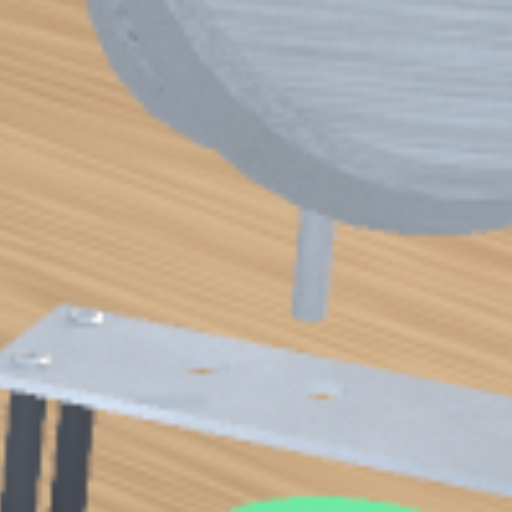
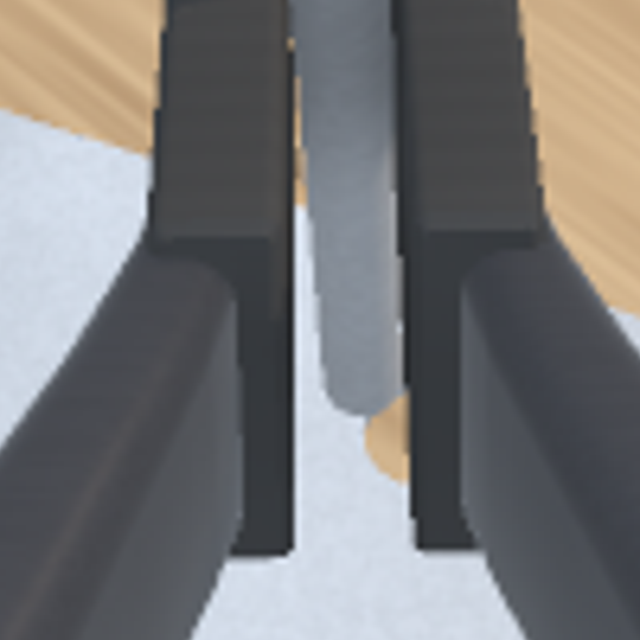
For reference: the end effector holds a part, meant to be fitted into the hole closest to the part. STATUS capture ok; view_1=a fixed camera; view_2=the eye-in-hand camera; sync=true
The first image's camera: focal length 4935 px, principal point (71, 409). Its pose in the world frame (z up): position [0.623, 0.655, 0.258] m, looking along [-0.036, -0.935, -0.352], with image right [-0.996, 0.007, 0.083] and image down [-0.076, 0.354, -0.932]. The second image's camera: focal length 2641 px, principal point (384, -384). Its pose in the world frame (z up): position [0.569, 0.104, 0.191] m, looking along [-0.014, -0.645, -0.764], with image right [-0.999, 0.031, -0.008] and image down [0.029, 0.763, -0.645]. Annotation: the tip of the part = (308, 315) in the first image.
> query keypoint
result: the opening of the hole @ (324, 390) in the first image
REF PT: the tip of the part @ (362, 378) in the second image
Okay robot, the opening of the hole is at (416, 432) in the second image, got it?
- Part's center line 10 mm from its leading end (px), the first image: (315, 244)
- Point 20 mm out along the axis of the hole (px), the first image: (339, 249)
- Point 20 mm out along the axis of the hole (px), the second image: (417, 289)
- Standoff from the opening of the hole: 11 mm
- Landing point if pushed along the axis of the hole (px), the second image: (365, 451)
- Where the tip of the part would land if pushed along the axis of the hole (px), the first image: (300, 391)
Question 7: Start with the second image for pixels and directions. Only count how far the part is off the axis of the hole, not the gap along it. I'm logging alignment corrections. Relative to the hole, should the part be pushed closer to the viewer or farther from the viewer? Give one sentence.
It should be pushed farther from the viewer.
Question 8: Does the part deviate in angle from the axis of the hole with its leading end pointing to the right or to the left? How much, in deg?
Right, 0.6°
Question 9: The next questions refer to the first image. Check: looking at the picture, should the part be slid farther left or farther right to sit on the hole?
Farther right
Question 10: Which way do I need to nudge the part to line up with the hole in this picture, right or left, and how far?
Right, 3 mm
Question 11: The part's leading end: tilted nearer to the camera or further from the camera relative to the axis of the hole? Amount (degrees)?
Further, 0.2°
